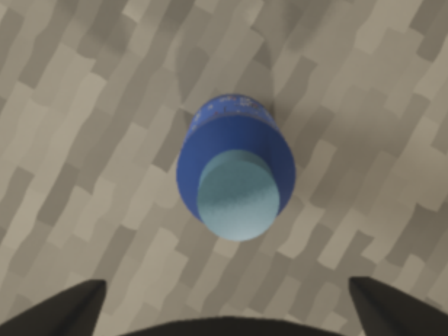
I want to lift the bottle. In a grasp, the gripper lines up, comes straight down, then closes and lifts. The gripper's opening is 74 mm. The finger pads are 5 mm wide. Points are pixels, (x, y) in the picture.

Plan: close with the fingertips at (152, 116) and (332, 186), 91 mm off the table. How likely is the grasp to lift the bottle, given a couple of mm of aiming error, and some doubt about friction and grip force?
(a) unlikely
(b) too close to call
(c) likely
b
